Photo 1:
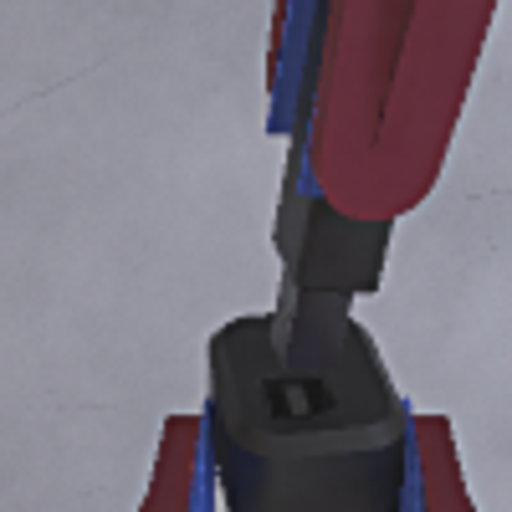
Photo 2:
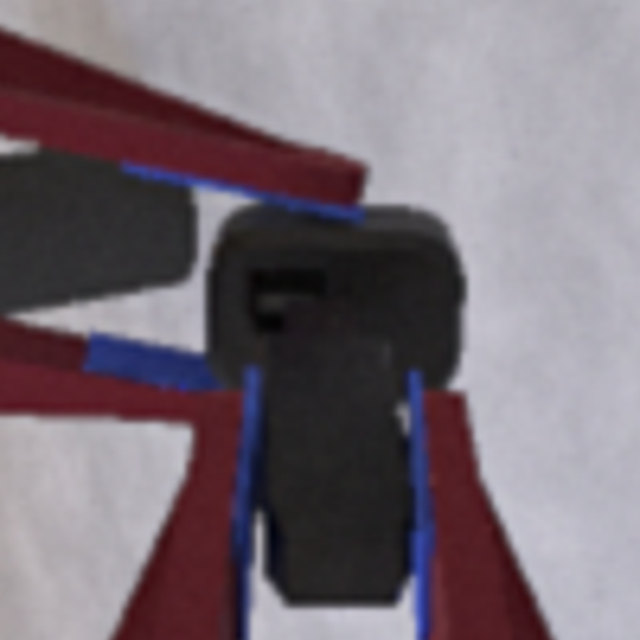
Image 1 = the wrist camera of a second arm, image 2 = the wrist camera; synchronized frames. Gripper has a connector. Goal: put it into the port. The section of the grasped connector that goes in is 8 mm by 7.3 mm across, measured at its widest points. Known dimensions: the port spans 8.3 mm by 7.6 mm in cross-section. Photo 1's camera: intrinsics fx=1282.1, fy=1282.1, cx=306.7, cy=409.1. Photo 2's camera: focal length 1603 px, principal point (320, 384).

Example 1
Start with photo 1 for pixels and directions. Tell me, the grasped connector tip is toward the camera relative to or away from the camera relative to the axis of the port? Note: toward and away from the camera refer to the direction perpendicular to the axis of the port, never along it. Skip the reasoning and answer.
Away
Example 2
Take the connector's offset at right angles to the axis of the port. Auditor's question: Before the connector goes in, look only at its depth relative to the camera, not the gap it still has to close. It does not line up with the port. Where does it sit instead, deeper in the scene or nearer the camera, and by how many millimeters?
Deeper in the scene, 4.1 mm
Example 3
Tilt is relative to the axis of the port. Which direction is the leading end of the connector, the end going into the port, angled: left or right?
left
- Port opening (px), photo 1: (297, 394)
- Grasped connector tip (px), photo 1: (304, 356)
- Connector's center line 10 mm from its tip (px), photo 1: (319, 283)
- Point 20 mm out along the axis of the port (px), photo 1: (299, 249)
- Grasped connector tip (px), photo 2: (316, 325)
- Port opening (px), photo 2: (285, 304)
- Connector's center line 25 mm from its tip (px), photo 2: (328, 432)
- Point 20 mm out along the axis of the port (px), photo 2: (281, 354)
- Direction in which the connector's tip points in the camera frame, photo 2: [-0.05, -0.49, 0.87]
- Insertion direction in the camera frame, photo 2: [0.00, -0.32, 0.95]
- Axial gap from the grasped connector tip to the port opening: 3.1 mm
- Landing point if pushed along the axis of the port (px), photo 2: (316, 318)
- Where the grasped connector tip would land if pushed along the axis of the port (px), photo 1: (303, 376)
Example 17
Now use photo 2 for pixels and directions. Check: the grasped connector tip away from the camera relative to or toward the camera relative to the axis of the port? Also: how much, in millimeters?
Away, 1.5 mm
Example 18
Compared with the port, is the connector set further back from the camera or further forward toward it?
Further back
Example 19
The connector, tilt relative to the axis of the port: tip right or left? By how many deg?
Left, 3°
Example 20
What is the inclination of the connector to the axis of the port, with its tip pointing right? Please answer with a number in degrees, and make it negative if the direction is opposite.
-3
